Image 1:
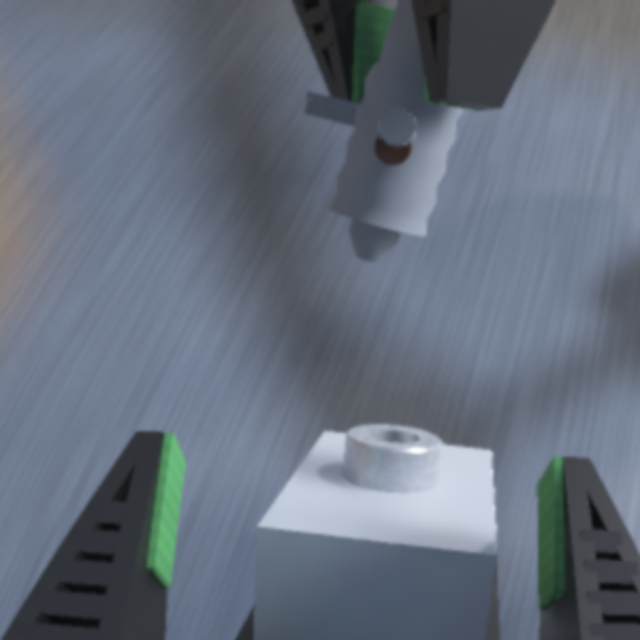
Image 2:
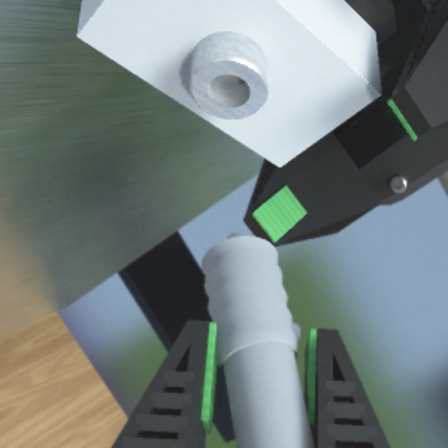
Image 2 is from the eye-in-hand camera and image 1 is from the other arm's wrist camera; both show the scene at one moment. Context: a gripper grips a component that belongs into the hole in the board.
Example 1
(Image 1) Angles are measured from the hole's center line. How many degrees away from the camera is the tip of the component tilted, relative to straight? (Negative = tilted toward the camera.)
4.1°
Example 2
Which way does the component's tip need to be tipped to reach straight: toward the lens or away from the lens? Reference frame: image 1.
Toward the lens, by 4.1°.
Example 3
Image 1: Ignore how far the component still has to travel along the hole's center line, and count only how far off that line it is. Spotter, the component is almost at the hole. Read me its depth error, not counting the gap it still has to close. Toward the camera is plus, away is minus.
+6 mm
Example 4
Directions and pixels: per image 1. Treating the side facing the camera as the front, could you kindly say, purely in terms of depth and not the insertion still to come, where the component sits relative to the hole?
In front of it
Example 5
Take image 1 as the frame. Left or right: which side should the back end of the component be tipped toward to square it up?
Left
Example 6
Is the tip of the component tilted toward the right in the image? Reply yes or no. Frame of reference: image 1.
no
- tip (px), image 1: [366, 259]
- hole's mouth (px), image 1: [394, 436]
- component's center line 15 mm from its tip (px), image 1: [399, 146]
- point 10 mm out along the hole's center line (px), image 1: [401, 365]
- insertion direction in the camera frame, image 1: [-0.10, 0.94, 0.33]
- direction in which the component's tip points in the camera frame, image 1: [-0.28, 0.88, 0.38]
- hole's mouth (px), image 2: [229, 91]
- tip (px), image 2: [235, 238]
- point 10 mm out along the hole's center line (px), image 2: [228, 137]
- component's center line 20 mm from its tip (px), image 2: [254, 338]
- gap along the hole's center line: 24 mm
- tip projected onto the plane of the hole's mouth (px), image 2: [236, 126]
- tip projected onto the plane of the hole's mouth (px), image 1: [350, 442]
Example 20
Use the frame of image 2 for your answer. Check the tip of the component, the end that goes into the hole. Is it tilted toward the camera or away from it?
Away from it
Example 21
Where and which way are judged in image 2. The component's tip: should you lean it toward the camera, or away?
toward
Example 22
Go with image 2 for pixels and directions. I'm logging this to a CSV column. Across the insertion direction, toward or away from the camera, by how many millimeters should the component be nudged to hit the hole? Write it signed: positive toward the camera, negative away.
8
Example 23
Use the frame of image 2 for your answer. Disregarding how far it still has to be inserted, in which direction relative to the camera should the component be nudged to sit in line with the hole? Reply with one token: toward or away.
toward
